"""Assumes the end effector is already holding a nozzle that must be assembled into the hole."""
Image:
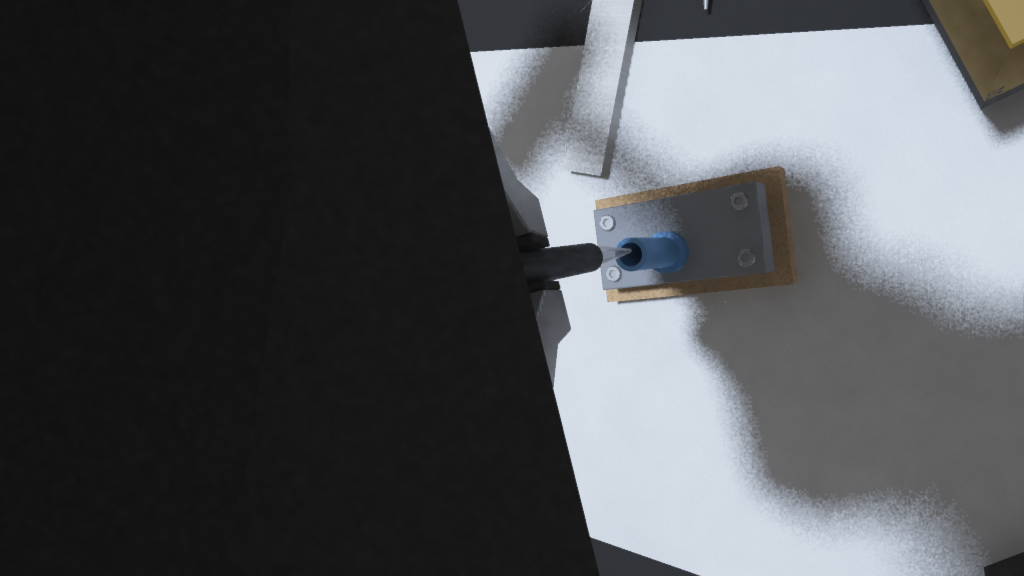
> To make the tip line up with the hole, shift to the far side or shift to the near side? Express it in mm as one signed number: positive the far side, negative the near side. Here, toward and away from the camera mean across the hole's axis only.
-0.2
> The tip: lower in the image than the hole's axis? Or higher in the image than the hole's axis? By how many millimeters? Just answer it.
1.1 mm higher
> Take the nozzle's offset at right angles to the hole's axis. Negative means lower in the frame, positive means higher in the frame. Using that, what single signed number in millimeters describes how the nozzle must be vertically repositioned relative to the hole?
-1.1 mm
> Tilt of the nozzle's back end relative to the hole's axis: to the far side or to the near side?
Near side
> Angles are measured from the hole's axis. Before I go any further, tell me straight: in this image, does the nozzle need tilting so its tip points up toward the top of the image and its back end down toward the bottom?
No
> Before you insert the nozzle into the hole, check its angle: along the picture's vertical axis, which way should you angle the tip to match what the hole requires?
Down
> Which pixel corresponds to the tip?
(629, 250)
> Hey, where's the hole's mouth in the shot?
(630, 254)
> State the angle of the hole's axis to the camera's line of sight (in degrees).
21
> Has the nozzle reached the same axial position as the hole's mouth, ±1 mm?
Yes
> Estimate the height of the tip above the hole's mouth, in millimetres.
0.2
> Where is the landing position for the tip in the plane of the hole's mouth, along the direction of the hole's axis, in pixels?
(629, 250)
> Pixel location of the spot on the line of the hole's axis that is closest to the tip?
(630, 254)
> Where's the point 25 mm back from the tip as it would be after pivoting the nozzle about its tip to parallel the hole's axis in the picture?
(594, 252)
